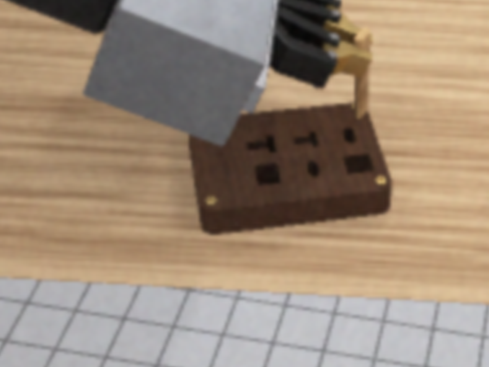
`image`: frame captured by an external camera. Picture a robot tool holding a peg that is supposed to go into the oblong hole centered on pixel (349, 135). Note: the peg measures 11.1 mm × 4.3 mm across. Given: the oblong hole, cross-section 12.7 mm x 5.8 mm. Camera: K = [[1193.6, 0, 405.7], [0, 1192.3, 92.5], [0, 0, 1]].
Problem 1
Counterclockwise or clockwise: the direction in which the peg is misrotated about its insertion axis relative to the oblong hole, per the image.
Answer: clockwise
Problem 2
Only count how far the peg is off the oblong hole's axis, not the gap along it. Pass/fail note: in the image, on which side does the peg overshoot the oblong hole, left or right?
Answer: Right
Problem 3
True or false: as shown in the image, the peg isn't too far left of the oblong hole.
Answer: True
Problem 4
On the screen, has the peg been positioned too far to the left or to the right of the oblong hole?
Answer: It has been positioned too far to the right.
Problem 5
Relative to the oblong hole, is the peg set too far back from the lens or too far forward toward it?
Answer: Too far back from the lens, 15.8 mm.
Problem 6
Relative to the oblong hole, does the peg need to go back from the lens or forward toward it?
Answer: Forward toward the lens, 15.8 mm.
